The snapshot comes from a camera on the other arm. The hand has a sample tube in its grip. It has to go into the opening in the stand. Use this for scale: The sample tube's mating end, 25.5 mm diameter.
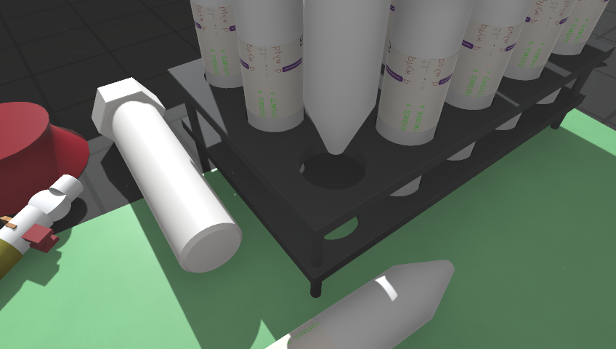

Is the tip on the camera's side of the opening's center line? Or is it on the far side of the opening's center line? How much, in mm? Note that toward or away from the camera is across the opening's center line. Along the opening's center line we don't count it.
Far side, 2.1 mm
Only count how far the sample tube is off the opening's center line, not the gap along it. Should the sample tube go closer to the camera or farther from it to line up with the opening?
Closer
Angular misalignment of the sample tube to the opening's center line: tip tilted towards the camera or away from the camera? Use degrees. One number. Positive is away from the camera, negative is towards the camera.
-4
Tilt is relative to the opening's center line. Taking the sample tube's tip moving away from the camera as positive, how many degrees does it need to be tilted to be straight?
4°
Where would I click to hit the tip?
[335, 149]
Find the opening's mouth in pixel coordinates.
[332, 164]
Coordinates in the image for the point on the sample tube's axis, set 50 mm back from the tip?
[345, 20]
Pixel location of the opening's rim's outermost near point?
[331, 189]
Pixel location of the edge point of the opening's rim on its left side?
[298, 161]
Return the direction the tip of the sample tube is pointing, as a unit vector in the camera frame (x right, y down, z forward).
[-0.01, 0.74, 0.68]
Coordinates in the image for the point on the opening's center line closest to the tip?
[333, 153]
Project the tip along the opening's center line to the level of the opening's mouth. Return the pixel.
[334, 160]
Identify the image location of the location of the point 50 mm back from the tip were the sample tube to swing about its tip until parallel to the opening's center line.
[344, 24]
